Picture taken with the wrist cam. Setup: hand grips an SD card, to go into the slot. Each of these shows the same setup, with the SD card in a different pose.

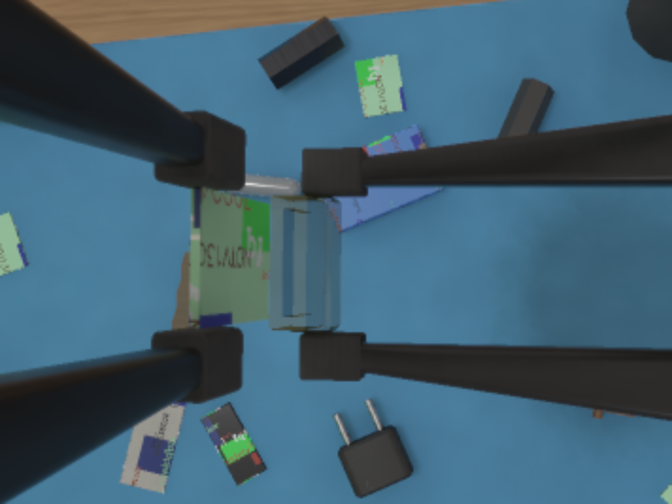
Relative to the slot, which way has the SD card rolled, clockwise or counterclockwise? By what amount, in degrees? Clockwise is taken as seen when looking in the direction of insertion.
0.0 degrees
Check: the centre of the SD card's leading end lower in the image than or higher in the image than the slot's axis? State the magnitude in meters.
0.0000 m
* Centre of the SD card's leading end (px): [265, 261]

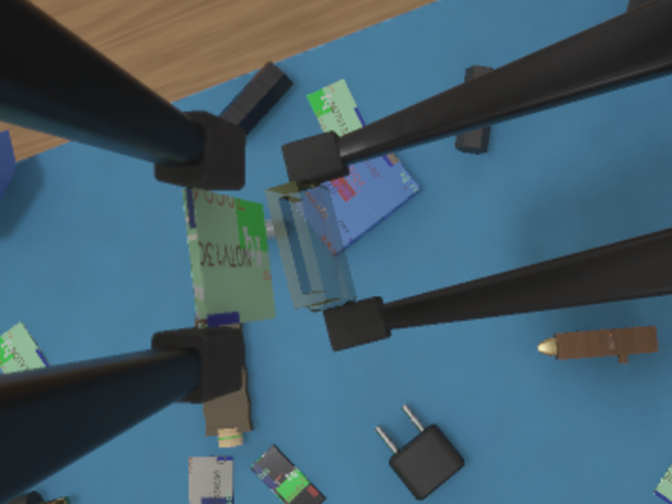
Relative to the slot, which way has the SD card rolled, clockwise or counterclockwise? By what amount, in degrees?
Clockwise, 7.7 degrees
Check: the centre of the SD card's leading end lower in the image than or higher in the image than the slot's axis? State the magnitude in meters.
Lower, 0.0044 m
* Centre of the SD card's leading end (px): [265, 261]

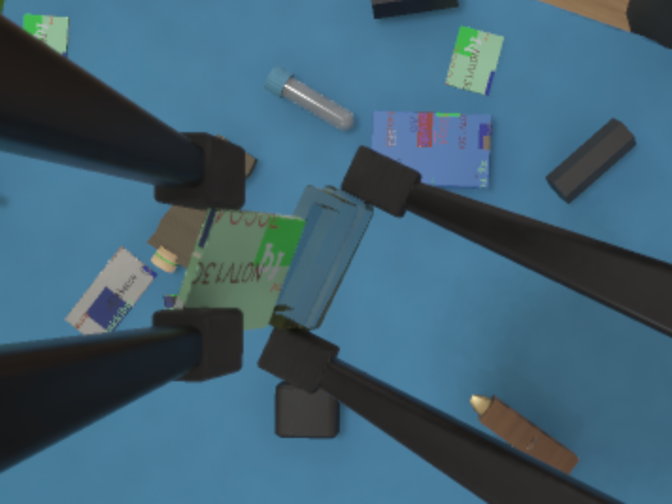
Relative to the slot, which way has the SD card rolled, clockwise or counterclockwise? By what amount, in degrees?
Counterclockwise, 3.3 degrees
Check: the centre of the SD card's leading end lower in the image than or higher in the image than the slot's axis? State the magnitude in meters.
Lower, 0.0032 m
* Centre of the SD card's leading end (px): [282, 272]

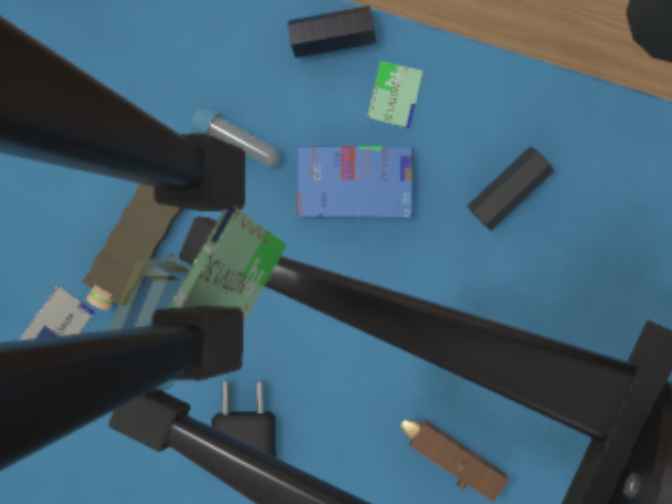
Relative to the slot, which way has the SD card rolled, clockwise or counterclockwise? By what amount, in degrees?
Clockwise, 2.7 degrees
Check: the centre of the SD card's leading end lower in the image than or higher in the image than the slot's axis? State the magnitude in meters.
Higher, 0.0050 m
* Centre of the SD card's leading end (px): [255, 293]

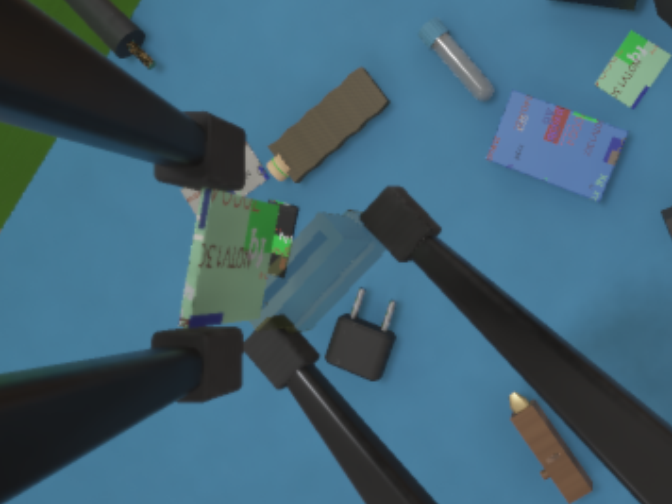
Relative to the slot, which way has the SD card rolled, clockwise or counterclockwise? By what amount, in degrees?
Counterclockwise, 36.0 degrees
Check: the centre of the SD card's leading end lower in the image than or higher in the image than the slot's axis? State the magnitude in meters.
Higher, 0.0024 m
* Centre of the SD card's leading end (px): [265, 261]

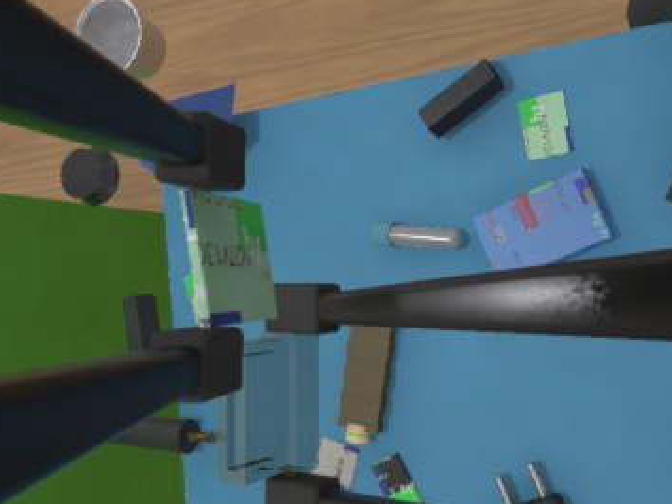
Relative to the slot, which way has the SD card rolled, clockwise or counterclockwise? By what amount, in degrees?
Counterclockwise, 9.6 degrees
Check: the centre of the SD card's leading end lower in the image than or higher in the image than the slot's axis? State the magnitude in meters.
Higher, 0.0313 m
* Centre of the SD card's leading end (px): [265, 261]

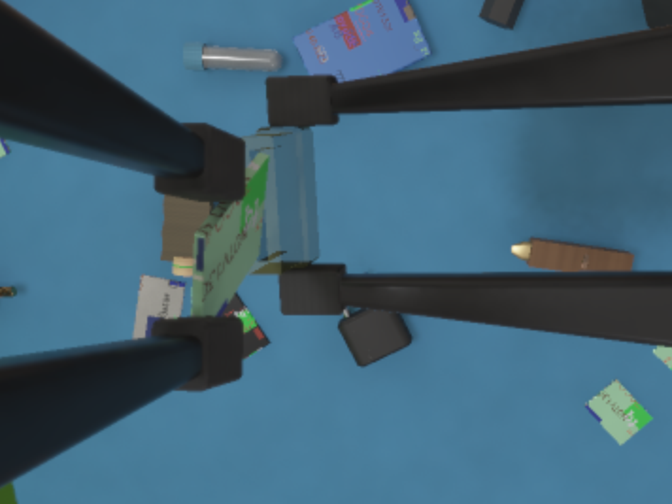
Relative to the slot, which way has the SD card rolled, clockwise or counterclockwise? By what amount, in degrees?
Clockwise, 16.8 degrees
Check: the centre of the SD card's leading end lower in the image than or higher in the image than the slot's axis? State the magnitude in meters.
Higher, 0.0003 m
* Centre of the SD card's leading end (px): [259, 205]
